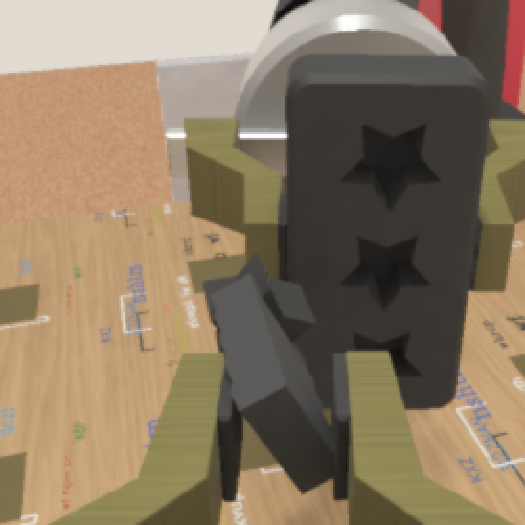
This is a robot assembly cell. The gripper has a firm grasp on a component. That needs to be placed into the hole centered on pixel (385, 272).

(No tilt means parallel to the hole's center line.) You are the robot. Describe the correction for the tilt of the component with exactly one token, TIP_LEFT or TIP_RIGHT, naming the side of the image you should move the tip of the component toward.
TIP_RIGHT
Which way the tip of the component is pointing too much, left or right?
It points too much to the left.
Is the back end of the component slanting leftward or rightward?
It slants rightward.
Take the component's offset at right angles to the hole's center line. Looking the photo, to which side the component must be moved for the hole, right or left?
Right
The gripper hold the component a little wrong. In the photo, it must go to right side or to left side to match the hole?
Right side
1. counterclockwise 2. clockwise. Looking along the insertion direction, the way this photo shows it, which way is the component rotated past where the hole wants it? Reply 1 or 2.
1
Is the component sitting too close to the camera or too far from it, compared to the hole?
Too close
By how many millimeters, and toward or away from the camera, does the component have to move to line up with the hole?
2 mm away from the camera.
